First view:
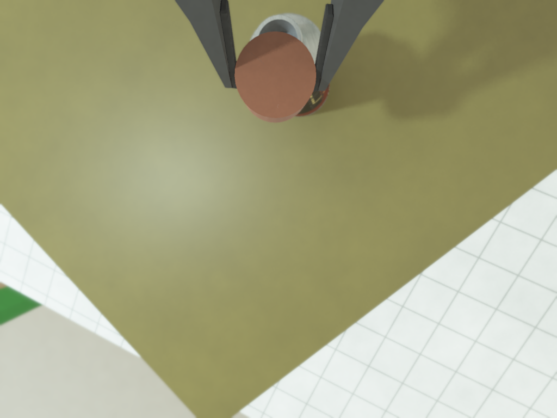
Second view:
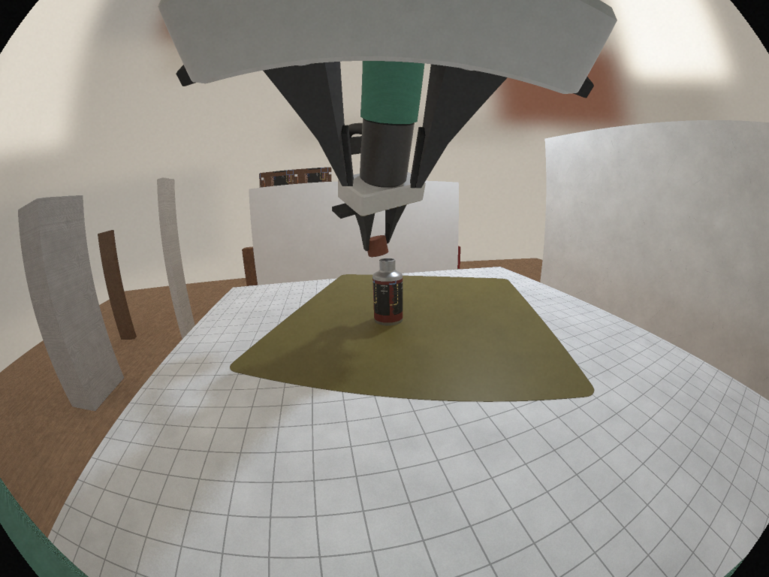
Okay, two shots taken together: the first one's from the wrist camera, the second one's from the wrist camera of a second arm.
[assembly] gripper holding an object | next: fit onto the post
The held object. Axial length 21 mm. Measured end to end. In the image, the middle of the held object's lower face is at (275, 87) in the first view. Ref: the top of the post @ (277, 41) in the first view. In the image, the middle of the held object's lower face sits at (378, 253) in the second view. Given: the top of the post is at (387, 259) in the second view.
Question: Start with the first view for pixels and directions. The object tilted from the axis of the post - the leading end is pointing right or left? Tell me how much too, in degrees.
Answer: 11.3° left

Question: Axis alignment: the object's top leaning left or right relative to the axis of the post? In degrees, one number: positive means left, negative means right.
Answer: -11.3

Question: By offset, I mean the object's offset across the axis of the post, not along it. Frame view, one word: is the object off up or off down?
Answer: down

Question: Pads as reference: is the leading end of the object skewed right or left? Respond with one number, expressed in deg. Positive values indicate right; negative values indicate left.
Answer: 0.0

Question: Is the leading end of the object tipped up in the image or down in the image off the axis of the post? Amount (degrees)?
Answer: 2.5° up
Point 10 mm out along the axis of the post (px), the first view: (272, 31)
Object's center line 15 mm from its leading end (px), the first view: (275, 79)
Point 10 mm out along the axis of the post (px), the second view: (387, 251)
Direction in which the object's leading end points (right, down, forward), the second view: [0.21, 0.91, 0.36]
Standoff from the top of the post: 5 mm
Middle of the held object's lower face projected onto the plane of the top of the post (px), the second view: (378, 257)
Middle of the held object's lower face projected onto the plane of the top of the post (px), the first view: (277, 90)

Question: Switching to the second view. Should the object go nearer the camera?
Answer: Yes
